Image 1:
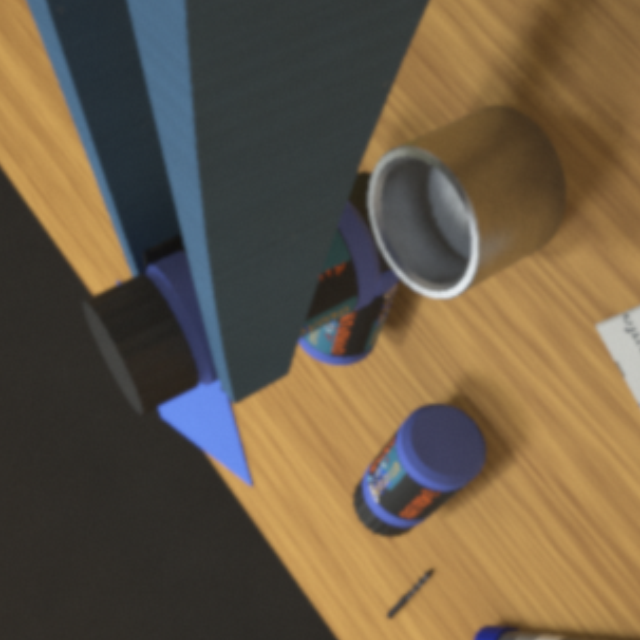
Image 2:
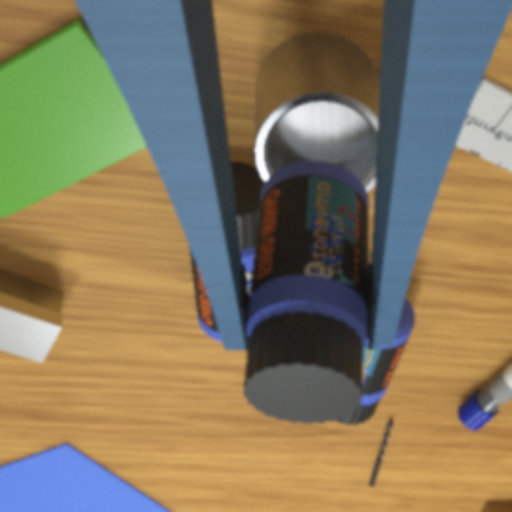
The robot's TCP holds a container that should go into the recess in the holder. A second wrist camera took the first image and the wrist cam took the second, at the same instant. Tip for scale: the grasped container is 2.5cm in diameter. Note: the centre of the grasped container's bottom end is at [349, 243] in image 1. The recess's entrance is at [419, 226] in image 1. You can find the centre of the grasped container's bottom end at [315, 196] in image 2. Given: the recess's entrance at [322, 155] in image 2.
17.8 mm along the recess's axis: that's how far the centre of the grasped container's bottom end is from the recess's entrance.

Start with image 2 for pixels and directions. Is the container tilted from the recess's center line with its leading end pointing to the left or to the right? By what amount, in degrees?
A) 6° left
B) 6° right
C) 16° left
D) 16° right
B

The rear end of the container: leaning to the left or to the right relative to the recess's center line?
left

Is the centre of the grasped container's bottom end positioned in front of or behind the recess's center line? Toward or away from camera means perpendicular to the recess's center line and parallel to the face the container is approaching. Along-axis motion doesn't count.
in front

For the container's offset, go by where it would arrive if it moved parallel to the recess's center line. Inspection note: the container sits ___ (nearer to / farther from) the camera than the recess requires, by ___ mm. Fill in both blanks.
Nearer to, 3 mm

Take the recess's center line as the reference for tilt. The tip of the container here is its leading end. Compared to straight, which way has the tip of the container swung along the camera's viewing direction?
Toward the camera

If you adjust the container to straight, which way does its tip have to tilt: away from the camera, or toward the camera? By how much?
Away from the camera, 6 degrees
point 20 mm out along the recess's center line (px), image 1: [346, 263]
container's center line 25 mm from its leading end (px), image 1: [241, 295]
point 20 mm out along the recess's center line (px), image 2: [326, 210]
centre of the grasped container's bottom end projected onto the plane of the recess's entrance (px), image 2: [312, 147]
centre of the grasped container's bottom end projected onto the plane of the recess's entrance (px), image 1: [414, 210]
